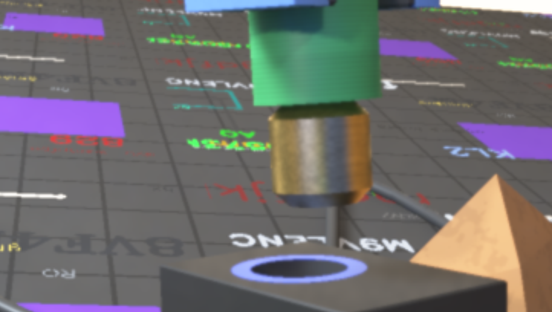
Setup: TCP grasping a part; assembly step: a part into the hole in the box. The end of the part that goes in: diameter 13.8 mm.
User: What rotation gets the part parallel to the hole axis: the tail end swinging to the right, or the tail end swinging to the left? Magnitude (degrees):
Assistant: Right, 2°

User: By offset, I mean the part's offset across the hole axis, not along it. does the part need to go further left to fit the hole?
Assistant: yes

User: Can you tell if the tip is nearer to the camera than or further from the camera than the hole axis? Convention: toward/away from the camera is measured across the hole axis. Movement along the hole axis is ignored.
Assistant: Nearer
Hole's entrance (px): (298, 268)
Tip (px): (323, 203)
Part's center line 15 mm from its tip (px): (317, 93)
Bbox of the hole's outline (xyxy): [249, 259, 348, 278]
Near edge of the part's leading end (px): (323, 207)
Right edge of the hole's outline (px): (348, 267)
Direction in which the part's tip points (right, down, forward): [0.07, 0.99, 0.13]
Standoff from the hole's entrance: 9.9 mm
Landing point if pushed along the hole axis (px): (324, 273)
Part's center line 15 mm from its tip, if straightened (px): (320, 93)
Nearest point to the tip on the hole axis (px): (297, 199)
